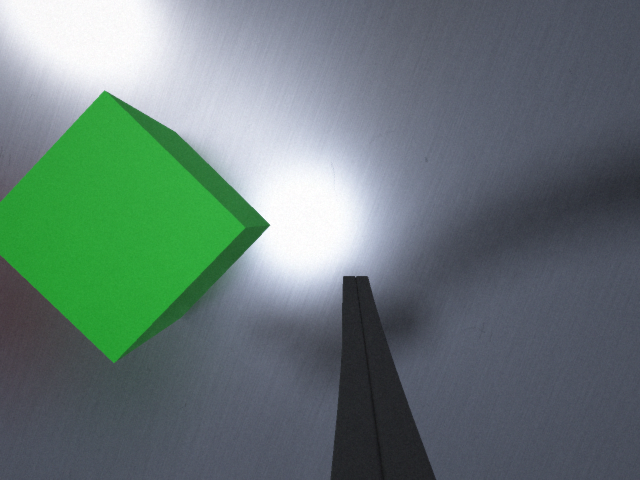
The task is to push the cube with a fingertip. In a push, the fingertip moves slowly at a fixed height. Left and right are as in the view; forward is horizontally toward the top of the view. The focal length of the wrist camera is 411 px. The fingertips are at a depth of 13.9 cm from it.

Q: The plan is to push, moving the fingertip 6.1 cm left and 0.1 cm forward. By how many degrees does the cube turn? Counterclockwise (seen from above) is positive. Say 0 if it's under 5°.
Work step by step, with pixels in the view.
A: The push goes from [354, 294] to [174, 291].
In the view, it goes mostly left.
The center of mass is at [150, 227]. Projected to the push's height, it's at [165, 226].
The push's line passes below the center of mass.
Pushing left, below the center of mass, turns it clockwise.
Answer: -24

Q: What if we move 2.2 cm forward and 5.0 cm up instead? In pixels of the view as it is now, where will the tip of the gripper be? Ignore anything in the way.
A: [371, 233]
